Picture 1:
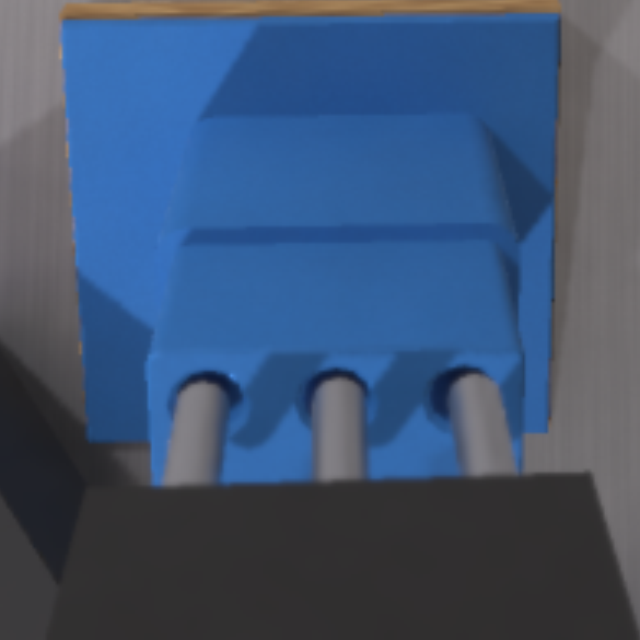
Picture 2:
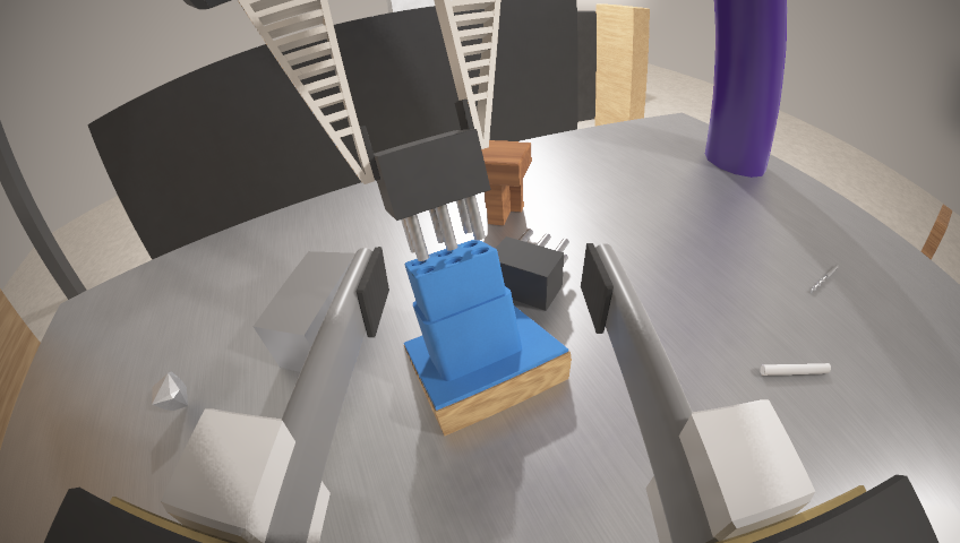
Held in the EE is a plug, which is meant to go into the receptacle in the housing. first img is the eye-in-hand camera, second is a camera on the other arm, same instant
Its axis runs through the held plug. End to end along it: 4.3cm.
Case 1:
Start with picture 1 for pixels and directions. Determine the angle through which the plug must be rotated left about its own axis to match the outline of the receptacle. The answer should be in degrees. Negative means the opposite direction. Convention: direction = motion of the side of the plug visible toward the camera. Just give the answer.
0.0
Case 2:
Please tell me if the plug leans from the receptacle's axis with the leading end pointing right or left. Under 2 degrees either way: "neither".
neither
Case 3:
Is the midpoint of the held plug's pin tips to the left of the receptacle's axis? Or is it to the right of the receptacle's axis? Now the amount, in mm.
0 mm
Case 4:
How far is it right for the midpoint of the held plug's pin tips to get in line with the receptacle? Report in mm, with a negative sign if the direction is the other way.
0
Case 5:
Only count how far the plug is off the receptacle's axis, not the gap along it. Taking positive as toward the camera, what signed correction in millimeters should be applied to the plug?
-5 mm
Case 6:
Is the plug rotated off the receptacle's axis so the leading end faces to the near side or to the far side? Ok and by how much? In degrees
1.0 degrees to the far side
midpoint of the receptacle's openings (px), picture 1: (337,458)
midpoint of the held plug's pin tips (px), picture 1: (340,462)
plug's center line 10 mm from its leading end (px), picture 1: (341,540)
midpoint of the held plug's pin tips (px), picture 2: (447,244)
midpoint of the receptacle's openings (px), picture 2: (448,256)
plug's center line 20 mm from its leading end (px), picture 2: (434,197)
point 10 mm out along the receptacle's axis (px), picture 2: (443,234)
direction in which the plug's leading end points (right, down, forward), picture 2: [0.22, 0.89, 0.40]
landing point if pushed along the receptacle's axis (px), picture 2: (451,259)
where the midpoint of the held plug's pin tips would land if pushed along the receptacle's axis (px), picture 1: (340,415)
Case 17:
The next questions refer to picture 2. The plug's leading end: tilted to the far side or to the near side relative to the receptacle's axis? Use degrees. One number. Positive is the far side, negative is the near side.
1.2
